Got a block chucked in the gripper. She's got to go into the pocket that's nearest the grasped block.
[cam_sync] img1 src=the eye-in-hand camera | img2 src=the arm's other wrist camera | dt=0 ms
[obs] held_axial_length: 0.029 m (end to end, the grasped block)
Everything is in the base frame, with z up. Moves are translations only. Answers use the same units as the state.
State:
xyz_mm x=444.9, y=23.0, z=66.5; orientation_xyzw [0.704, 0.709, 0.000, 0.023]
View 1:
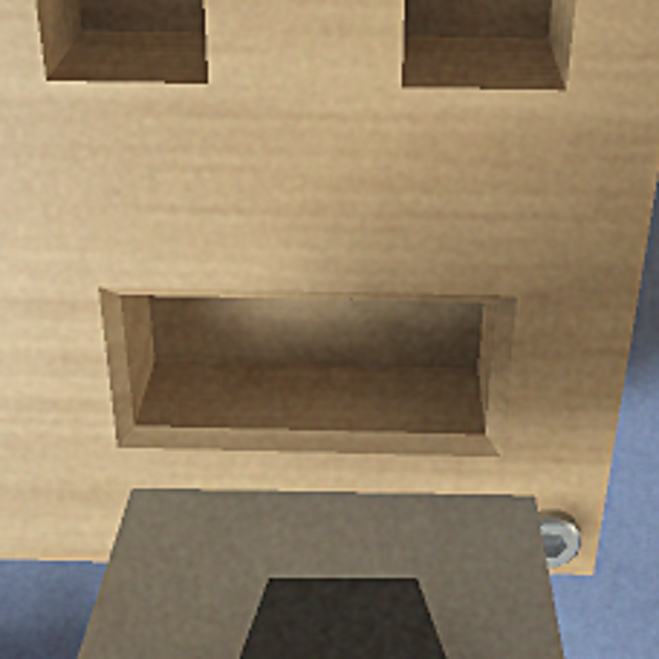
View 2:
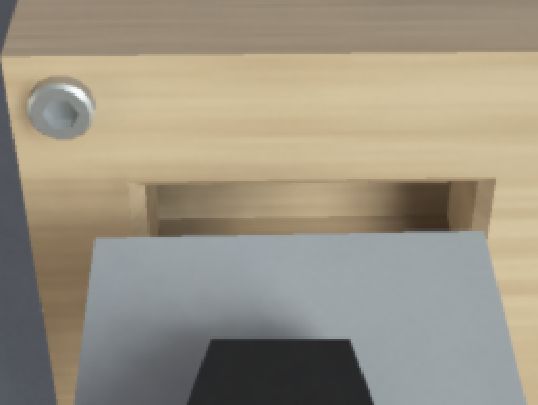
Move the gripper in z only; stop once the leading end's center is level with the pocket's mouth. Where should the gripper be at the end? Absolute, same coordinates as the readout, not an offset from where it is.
x=444.9, y=23.0, z=49.4

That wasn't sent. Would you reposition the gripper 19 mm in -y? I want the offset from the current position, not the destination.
x=0.0, y=-19.0, z=0.0
